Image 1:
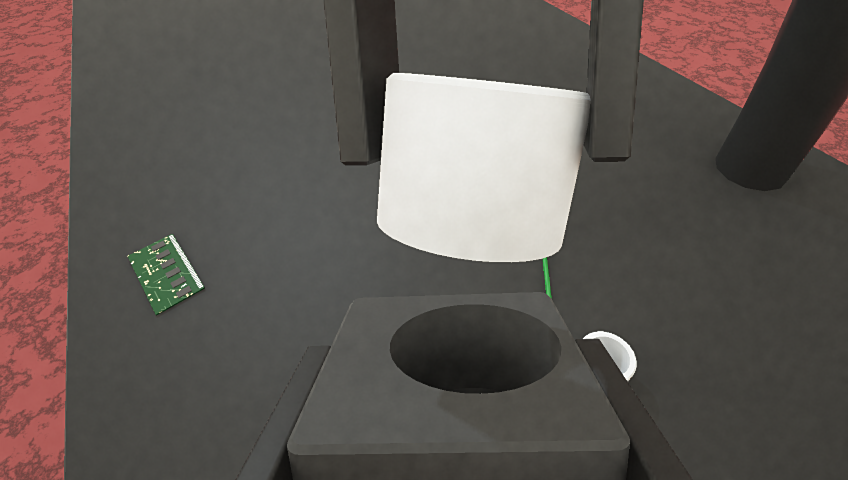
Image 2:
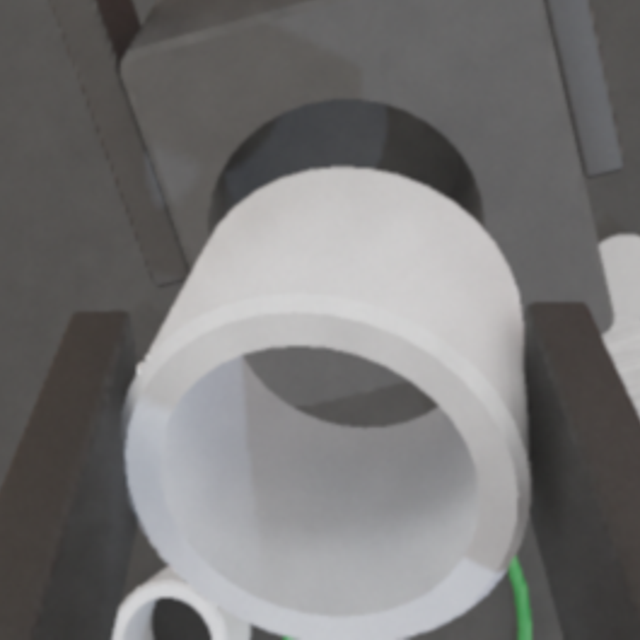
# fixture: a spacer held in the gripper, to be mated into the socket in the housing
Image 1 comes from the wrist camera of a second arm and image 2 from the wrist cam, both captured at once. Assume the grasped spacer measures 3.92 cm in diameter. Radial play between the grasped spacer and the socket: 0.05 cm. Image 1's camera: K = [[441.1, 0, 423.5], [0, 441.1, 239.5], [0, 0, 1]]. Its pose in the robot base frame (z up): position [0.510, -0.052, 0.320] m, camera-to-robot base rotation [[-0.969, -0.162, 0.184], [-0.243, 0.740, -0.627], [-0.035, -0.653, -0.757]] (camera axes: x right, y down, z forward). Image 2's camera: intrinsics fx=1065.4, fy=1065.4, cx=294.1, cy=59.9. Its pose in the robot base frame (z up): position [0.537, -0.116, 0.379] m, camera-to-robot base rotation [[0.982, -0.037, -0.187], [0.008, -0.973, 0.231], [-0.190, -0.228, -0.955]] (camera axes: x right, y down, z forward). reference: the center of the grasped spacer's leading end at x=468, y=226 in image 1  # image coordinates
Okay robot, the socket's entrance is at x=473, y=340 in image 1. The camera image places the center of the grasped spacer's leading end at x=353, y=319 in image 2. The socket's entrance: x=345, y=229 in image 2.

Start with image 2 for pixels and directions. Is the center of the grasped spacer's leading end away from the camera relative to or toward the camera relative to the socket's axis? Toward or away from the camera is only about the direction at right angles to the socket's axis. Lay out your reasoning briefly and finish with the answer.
Image 2: leading end at x=353, y=319, socket at x=345, y=229
Image 1: leading end at x=468, y=226, socket at x=473, y=340
Let g be the gap along the axis, d the offset away from image 2's camera, and s the offset to the right in image 2
s ≈ 0.2 mm
In image 2 it looks 10.7 mm out along the axis: 0.44 g + 0.9 d = 10.7
In image 1 it looks 23.9 mm out along the axis: 0.87 g + 0.5 d + 0.07 s = 23.9
Solving: g = 28.7 mm, d = -2.1 mm
So: toward
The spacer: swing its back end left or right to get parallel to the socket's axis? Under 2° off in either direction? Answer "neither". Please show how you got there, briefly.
Leading end at x=353, y=319
20 mm back along its center line: x=329, y=424
If it were straight, that would be at x=360, y=424
The difference has a component of 31.1 px left
At about 9.9 px/mm, that's 31.1 / 9.9 = 3.1 mm
Its back end leans asin(3.1 / 20) = 9° that way, so its leading end points right
So: right
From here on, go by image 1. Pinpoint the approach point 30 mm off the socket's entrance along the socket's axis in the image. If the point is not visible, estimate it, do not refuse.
x=470, y=219
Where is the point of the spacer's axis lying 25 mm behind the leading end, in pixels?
x=485, y=106
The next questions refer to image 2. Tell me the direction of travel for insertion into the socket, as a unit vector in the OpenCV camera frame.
[0.02, -0.30, 0.95]
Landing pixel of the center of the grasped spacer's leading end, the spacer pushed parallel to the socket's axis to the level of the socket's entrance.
x=346, y=213
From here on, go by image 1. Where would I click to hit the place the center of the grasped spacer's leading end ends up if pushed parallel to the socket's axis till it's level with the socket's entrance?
x=471, y=346
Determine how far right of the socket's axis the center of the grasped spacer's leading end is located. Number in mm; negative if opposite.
-0.6
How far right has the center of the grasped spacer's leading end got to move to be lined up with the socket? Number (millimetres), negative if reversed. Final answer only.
0.6
